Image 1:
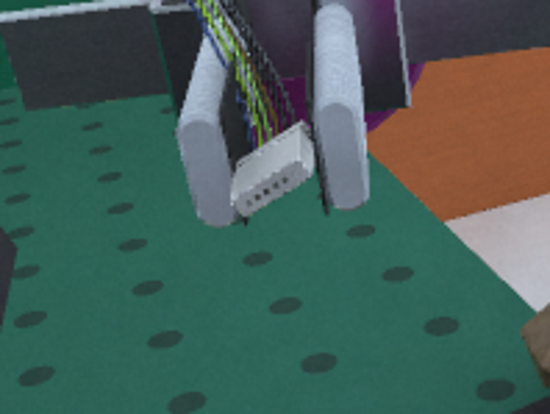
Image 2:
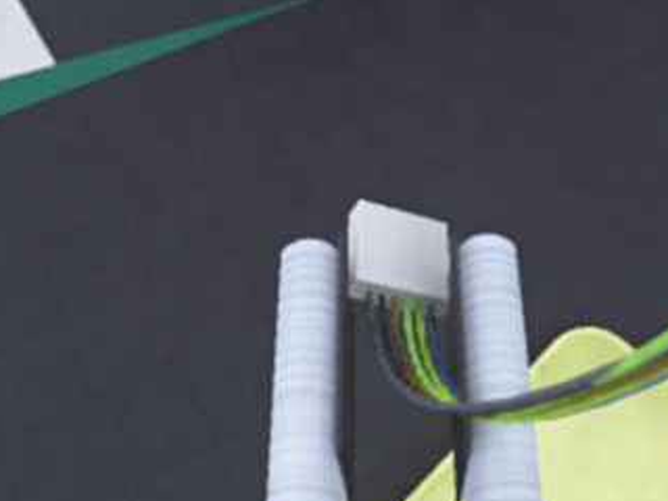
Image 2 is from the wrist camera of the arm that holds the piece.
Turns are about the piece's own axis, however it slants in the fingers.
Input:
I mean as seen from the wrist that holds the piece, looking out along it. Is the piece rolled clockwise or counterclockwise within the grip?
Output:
clockwise
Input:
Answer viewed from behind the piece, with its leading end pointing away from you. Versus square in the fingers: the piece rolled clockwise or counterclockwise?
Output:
clockwise
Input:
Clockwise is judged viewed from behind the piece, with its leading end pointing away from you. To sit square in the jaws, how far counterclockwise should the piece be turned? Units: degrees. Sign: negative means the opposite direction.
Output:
27
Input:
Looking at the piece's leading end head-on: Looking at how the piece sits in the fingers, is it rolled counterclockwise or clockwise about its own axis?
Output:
counterclockwise
